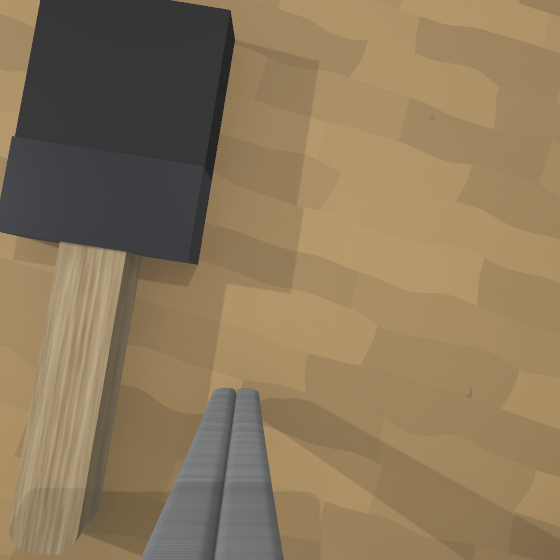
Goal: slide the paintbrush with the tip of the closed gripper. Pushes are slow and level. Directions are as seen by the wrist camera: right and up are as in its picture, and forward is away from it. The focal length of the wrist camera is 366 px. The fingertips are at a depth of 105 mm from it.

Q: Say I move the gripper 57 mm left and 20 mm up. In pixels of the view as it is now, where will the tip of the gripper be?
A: (36, 324)

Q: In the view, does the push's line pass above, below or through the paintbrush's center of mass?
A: Below it

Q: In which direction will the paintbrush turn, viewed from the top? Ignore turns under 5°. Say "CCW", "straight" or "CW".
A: CW

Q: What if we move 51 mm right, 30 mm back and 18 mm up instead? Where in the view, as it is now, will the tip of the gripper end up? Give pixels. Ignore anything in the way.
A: (469, 353)

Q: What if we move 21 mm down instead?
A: (236, 470)
